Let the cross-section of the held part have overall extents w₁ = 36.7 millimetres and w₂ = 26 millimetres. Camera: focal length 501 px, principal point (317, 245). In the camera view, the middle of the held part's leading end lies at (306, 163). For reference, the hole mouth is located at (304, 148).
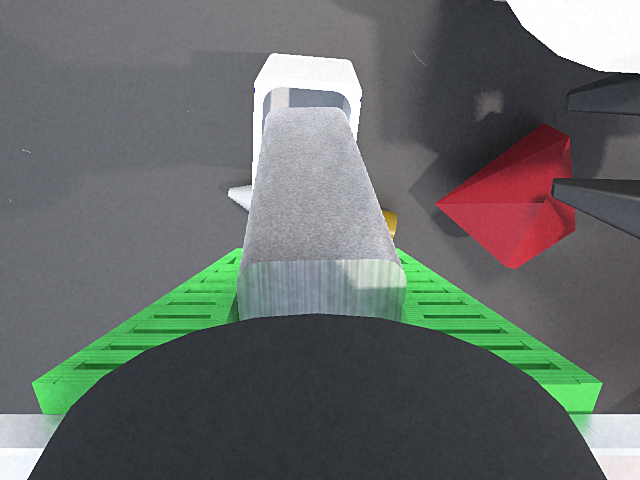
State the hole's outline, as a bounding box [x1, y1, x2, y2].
[259, 85, 353, 204]
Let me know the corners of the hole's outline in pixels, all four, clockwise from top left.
(262, 85), (353, 93), (340, 204), (259, 198)
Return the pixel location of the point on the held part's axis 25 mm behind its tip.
(309, 192)
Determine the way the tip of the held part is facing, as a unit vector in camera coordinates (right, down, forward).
[-0.04, -0.48, 0.88]
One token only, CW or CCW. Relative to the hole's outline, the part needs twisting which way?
CW
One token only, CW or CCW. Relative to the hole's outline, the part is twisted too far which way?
CCW
